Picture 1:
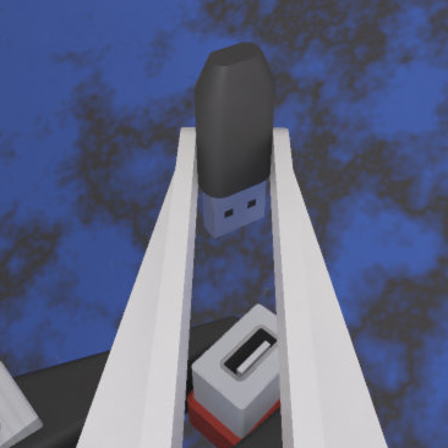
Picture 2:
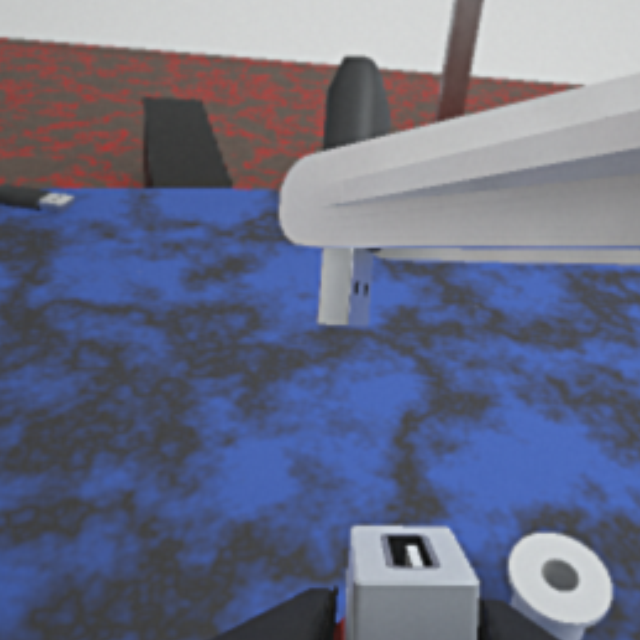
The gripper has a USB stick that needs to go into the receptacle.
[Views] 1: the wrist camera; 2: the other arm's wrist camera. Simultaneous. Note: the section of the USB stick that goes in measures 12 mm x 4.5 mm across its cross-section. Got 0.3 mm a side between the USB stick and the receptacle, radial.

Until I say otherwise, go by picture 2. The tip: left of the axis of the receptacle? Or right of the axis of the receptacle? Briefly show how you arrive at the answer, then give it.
Tip at [344, 326], receptacle at [408, 550]
Gap along the axis ≈ 29.5 mm
Pushed straight in, it lands at [329, 535]
Its miss has a component of 79.9 px left
Scale that way ≈ 7.19 px/mm
Offset = 79.9 / 7.19 = 11.1 mm
=> left

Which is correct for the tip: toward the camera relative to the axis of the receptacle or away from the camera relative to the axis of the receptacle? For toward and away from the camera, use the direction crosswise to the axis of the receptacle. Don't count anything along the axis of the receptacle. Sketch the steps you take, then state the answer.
Picture 2: tip at [344, 326], receptacle at [408, 550]
Picture 1: tip at [234, 221], receptacle at [250, 352]
Let g be the gap along the axis, d the offset away from picture 2's camera, and s the offset to the right in picture 2
s ≈ -11.1 mm
In picture 2 it looks 29.6 mm out along the axis: 0.96 g + 0.3 d + 0.02 s = 29.6
In picture 1 it looks -4.4 mm across the axis (right is positive): 0.68 d + 0.73 s = -4.4
Solving: g = 29.4 mm, d = 5.4 mm
=> away

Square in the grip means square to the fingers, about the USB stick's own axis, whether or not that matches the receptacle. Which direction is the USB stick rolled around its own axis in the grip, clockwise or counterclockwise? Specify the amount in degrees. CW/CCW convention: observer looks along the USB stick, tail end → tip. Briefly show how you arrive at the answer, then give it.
Across its tip, its midline runs from [329, 326] to [358, 327]
Square in the fingers, that would run from [333, 326] to [354, 327]
So it's rolled about 31° counterclockwise
=> 31° counterclockwise

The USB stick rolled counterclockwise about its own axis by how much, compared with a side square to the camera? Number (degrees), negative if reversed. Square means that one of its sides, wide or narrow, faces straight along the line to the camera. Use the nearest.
-16

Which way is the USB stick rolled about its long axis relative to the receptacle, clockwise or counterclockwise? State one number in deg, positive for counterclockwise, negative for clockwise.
-17

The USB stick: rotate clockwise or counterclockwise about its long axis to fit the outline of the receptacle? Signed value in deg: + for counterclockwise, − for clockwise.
17

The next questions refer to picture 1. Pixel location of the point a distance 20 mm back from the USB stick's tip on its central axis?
[234, 146]

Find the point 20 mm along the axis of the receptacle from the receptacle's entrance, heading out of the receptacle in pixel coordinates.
[252, 296]

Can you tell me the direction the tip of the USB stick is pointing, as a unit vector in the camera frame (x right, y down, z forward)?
[-0.02, 0.75, 0.66]

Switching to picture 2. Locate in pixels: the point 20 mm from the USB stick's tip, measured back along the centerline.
[353, 194]

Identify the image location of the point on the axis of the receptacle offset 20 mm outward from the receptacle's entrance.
[417, 399]

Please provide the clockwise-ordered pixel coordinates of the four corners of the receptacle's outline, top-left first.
[386, 535], [421, 536], [433, 566], [393, 566]

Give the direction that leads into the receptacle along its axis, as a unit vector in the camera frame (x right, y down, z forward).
[-0.05, 0.99, -0.13]

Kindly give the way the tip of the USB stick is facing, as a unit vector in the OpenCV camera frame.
[-0.05, 0.99, -0.13]

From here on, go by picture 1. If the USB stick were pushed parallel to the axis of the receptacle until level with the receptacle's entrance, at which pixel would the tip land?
[233, 307]

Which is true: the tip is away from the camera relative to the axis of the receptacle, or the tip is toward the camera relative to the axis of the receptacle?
away
